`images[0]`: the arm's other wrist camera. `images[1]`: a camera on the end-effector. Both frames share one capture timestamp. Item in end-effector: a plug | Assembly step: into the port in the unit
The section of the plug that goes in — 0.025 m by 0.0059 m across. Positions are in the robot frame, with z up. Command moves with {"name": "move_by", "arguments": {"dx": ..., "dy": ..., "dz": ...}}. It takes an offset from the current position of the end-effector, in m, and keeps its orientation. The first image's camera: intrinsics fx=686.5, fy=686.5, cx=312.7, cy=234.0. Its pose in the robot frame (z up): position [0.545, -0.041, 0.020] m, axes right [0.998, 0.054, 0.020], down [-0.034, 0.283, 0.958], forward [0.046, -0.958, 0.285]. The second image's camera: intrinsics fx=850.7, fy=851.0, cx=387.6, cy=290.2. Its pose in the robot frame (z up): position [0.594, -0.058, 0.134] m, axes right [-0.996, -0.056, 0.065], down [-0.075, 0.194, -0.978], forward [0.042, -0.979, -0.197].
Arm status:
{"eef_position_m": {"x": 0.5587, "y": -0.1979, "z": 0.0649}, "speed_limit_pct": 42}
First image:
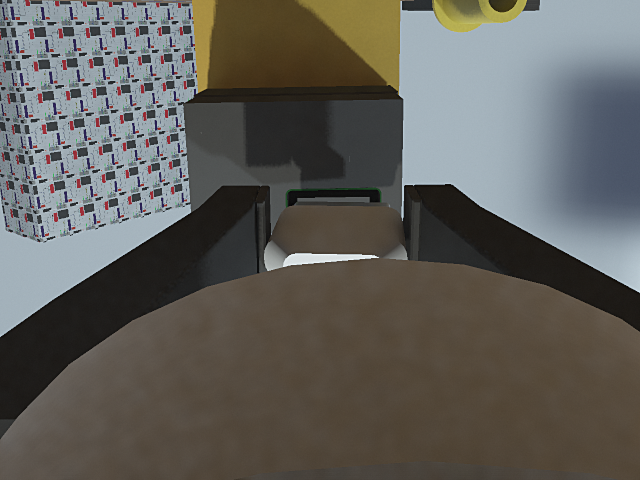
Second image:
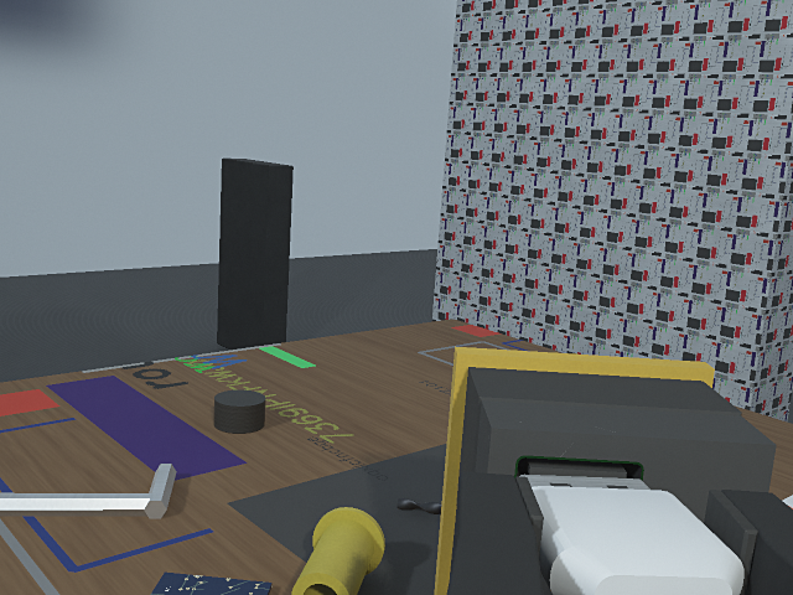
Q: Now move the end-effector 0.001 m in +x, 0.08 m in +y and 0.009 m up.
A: {"name": "move_by", "arguments": {"dx": 0.0010, "dy": 0.0800, "dz": 0.0090}}
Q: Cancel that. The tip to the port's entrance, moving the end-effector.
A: {"name": "move_by", "arguments": {"dx": -0.0015, "dy": -0.0094, "dz": -0.0008}}
